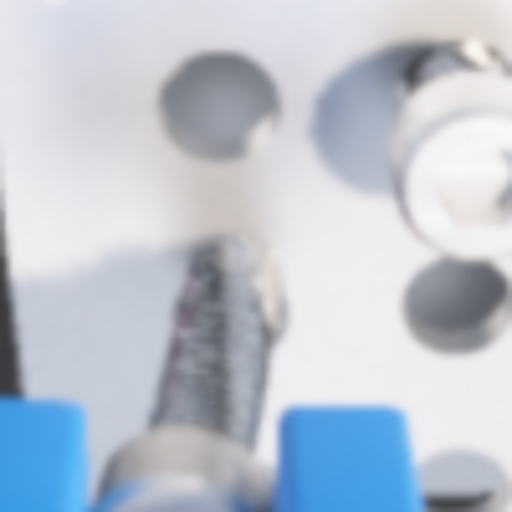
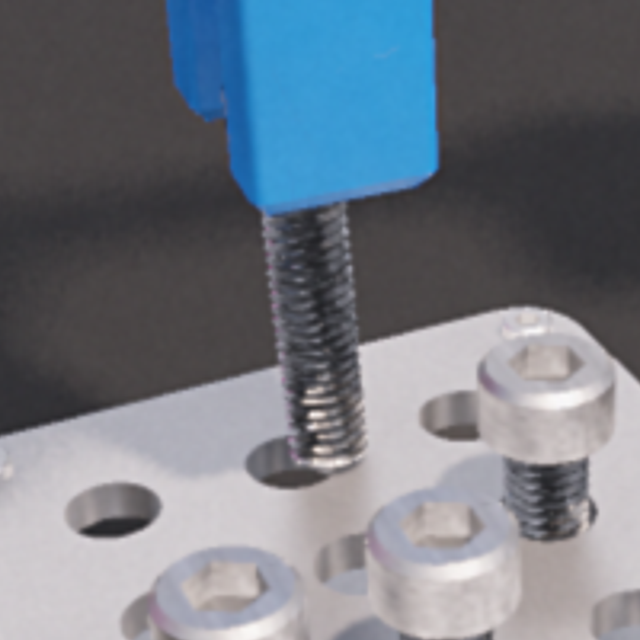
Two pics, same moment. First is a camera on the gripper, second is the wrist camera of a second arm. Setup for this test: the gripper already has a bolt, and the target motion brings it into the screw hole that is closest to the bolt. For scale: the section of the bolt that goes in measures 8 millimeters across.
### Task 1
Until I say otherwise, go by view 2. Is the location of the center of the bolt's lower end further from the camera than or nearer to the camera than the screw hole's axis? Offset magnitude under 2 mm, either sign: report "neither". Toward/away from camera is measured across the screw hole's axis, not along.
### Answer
neither
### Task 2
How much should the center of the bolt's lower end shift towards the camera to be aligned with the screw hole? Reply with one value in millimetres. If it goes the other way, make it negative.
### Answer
0.6
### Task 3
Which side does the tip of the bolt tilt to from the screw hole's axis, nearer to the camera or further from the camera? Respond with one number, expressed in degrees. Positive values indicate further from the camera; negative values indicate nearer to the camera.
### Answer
-6
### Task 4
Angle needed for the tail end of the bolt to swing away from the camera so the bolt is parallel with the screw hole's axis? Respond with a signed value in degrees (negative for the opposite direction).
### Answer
-6
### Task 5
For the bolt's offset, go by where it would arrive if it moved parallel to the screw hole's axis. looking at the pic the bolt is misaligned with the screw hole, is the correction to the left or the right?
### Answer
to the left
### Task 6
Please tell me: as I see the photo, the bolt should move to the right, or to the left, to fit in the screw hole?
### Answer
To the left
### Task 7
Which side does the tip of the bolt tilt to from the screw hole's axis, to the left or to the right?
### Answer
right
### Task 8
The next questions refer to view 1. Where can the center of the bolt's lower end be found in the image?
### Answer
[236, 279]
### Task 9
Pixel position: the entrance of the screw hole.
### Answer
[231, 315]
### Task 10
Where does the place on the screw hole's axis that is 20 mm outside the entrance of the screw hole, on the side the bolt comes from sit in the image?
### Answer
[234, 450]
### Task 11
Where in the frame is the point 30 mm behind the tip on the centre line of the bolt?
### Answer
[191, 487]
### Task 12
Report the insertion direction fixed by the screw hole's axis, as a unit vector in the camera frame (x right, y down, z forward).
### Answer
[0.01, -0.58, 0.81]
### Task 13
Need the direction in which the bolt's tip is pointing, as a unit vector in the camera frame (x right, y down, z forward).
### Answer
[0.12, -0.58, 0.80]
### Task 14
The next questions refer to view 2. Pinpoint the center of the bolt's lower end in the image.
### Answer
[329, 450]
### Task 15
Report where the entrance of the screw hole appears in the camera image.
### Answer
[293, 461]
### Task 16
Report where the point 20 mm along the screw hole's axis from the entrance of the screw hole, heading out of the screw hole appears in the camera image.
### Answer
[278, 283]
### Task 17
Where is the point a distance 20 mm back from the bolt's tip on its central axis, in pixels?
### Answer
[309, 262]
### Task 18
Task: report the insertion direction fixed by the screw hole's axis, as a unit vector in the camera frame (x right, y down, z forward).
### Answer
[0.06, 0.85, 0.53]
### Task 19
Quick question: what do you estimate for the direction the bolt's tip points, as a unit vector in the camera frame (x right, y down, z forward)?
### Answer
[0.10, 0.90, 0.43]
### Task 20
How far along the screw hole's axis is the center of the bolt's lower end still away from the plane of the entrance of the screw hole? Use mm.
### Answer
0.6 mm
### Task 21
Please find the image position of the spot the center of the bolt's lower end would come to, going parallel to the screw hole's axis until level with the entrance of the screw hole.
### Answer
[329, 455]
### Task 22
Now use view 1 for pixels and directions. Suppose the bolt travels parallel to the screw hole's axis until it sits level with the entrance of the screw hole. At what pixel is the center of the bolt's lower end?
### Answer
[235, 276]
